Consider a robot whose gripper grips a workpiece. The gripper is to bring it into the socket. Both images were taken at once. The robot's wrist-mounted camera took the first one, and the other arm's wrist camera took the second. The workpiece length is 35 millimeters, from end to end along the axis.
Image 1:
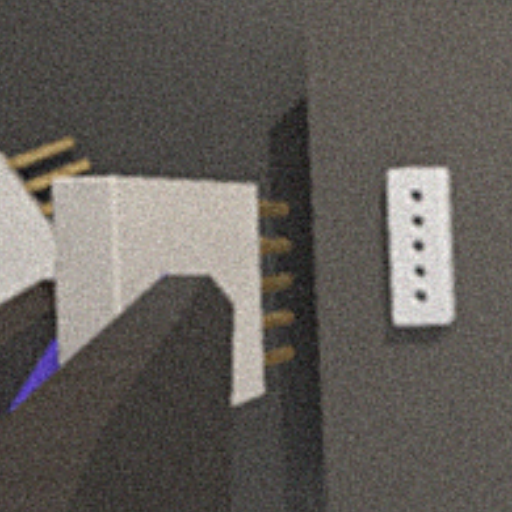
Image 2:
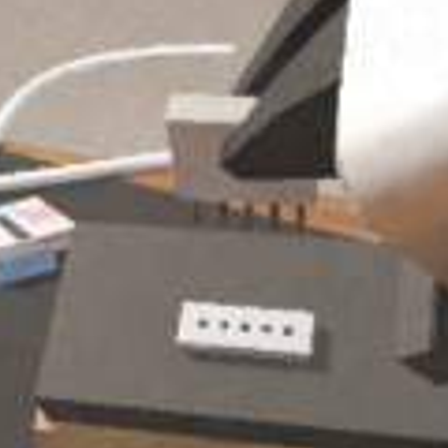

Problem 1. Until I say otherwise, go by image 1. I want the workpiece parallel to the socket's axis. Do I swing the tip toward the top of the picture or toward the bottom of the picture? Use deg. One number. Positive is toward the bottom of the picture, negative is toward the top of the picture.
-1

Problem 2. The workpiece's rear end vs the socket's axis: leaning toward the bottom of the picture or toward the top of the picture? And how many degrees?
up, 1°

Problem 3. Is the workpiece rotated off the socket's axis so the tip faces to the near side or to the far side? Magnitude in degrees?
0°

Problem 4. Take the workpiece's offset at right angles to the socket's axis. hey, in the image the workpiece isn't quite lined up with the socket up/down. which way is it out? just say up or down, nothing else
down

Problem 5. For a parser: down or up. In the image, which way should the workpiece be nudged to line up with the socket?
up

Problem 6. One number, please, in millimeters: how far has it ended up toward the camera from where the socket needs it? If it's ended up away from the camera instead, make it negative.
-1 mm

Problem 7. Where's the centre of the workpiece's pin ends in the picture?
(284, 281)

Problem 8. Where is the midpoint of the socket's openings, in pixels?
(417, 247)

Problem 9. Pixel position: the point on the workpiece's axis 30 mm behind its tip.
(124, 308)

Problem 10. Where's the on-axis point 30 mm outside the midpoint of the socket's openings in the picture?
(347, 258)

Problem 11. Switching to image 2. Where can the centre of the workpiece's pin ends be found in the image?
(249, 223)

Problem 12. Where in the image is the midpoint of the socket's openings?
(245, 327)

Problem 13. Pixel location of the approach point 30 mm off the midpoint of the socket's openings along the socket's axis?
(242, 261)

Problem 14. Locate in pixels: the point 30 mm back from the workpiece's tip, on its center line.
(243, 127)

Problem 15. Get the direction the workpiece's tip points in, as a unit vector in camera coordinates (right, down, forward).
[0.17, 0.47, 0.86]

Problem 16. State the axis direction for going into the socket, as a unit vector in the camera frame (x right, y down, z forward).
[0.16, 0.47, 0.87]

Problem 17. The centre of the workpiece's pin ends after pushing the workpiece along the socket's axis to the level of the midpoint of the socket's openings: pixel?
(253, 332)

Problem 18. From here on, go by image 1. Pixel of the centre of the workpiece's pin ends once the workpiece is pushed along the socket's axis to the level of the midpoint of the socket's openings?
(412, 257)
